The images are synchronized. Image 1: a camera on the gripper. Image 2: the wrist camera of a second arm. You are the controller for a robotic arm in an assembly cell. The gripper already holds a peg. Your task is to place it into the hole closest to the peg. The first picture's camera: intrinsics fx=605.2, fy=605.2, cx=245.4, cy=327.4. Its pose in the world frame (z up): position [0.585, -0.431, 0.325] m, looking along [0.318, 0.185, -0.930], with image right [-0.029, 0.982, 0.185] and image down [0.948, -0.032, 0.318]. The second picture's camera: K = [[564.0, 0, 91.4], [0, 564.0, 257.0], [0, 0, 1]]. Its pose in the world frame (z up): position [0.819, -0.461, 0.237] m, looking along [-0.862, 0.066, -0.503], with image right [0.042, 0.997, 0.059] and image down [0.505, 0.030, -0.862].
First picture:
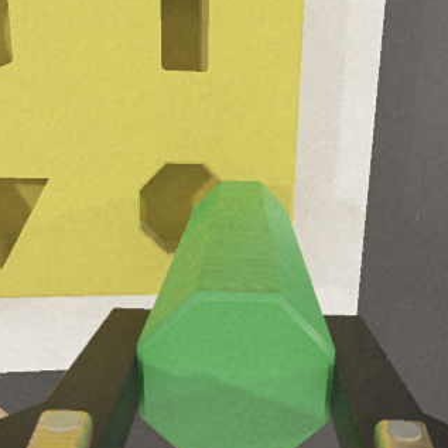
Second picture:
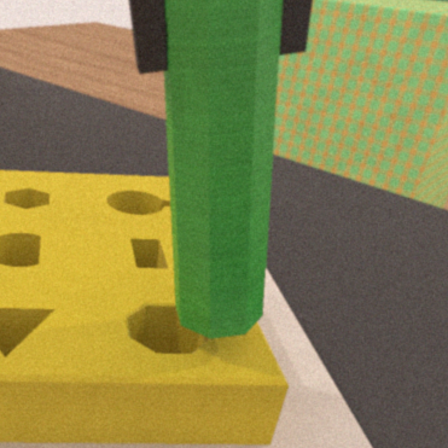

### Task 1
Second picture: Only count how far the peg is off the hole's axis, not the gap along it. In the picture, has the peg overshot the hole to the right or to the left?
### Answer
It has overshot to the right.
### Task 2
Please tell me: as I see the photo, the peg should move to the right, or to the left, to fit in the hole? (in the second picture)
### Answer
To the left
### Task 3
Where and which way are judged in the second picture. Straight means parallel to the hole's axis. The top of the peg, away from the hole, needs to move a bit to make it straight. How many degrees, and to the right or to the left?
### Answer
9° to the right
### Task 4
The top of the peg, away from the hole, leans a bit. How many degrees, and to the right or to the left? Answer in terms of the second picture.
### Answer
9° to the left
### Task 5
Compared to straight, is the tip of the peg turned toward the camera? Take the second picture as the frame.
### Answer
No
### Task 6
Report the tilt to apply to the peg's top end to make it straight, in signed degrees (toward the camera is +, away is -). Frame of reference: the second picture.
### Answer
-6°
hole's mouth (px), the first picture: (185, 210)
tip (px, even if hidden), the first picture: (240, 226)
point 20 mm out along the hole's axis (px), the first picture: (190, 217)
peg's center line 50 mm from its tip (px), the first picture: (239, 261)
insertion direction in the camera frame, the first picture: [-0.19, -0.32, 0.93]
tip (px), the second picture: (217, 312)
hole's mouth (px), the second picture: (167, 326)
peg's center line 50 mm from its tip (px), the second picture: (218, 212)
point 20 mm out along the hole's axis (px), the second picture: (173, 289)
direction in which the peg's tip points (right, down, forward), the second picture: [0.12, 0.82, 0.55]
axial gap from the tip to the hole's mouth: 11.9 mm
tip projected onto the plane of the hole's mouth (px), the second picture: (213, 333)
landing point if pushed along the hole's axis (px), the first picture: (235, 221)
